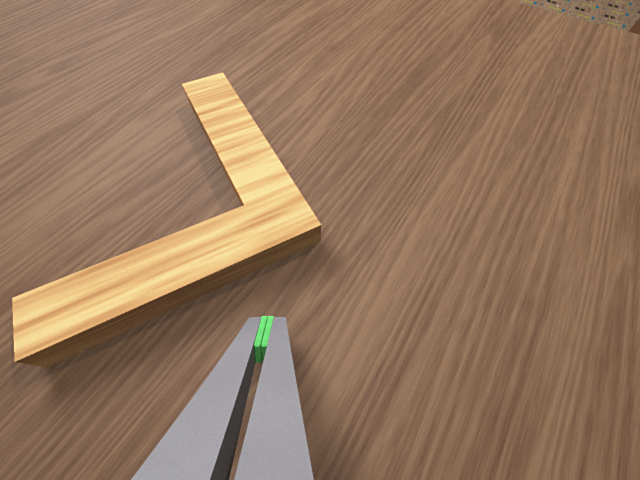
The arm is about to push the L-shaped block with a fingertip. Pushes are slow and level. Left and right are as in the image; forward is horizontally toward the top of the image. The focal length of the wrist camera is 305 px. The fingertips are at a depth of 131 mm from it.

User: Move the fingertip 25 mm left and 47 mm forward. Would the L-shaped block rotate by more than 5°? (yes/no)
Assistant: no
